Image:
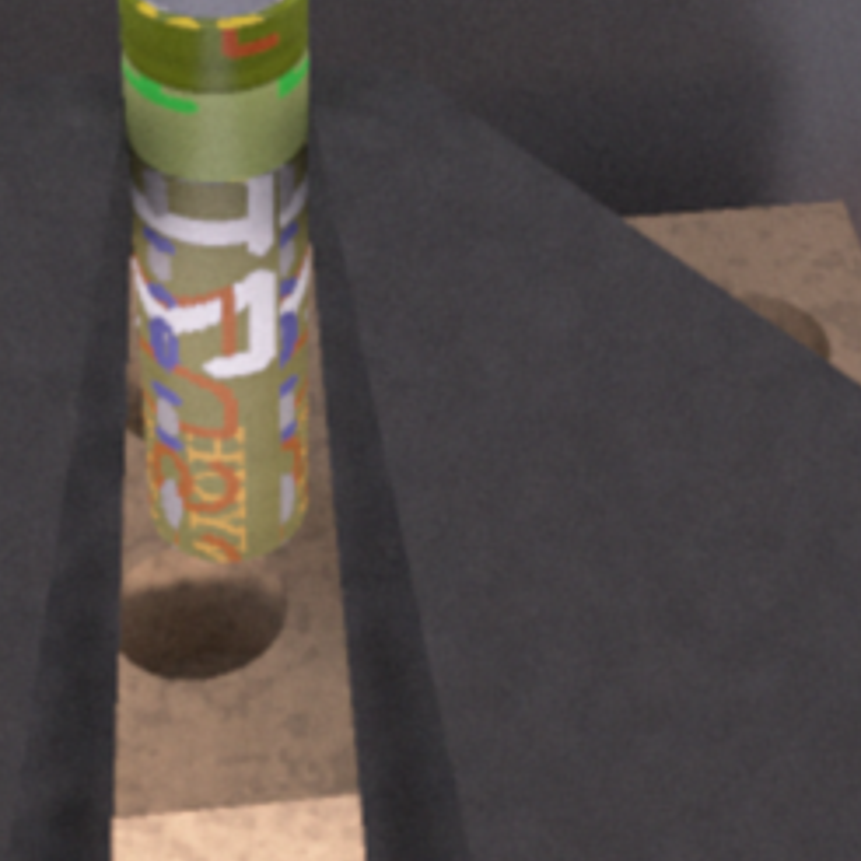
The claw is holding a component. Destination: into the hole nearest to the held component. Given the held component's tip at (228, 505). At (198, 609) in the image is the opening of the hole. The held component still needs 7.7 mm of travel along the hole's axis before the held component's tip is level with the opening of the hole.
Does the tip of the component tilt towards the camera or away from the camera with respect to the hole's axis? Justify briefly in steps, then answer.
Tip at (228, 505)
30 mm back along its center line: (219, 161)
If it were straight, that would be at (190, 149)
The difference has a component of 14.9 px towards the camera
At about 10.16 px/mm, that's 14.9 / 10.16 = 1.5 mm
Its rear end leans asin(1.5 / 30) = 3° that way, so its tip points away from the camera
Answer: away
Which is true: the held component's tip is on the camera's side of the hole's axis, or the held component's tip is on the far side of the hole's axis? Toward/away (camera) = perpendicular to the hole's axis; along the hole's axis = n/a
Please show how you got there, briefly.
Tip at (228, 505), hole at (198, 609)
Gap along the axis ≈ 7.7 mm
Pushed straight in, it lands at (237, 583)
Its miss has a component of 19.9 px away from the camera
Scale that way ≈ 11.06 px/mm
Offset = 19.9 / 11.06 = 1.8 mm
Answer: far side
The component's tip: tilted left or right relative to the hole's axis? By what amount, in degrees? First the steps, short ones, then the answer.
Tip at (228, 505)
30 mm back along its center line: (219, 161)
If it were straight, that would be at (190, 149)
The difference has a component of 27.0 px right
At about 17.04 px/mm, that's 27.0 / 17.04 = 1.6 mm
Its rear end leans asin(1.6 / 30) = 3° that way, so its tip points left
Answer: left, 3°
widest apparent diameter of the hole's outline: 182 px
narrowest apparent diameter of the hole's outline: 137 px
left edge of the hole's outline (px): (108, 622)
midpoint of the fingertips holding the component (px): (217, 119)
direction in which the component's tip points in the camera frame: [-0.05, 0.79, 0.61]
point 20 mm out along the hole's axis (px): (171, 394)
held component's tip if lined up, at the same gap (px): (188, 530)
